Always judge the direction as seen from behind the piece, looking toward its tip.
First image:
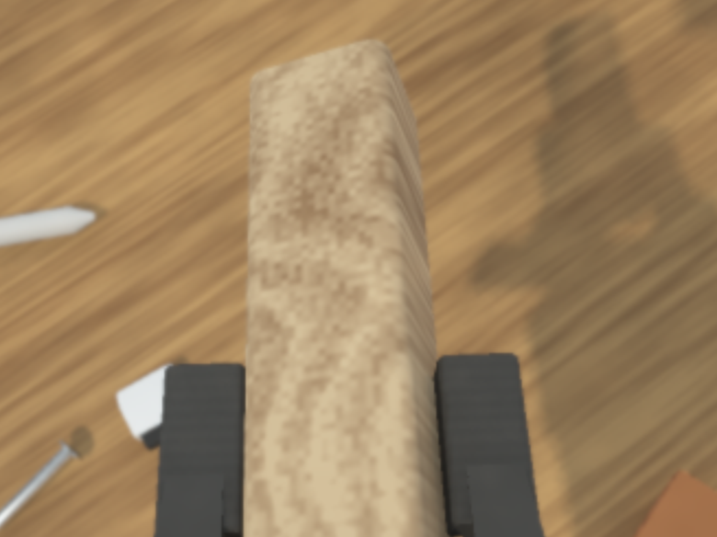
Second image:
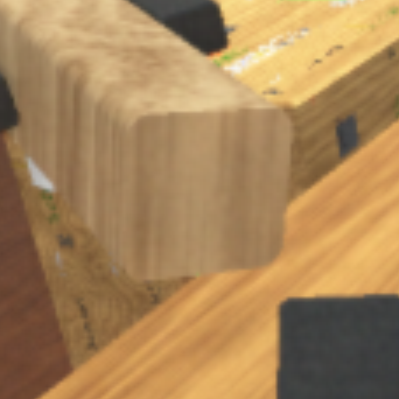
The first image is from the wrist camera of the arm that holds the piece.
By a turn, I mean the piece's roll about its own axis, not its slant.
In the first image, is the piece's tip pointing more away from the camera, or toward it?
away

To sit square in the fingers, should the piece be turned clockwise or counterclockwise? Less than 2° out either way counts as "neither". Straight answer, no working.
clockwise
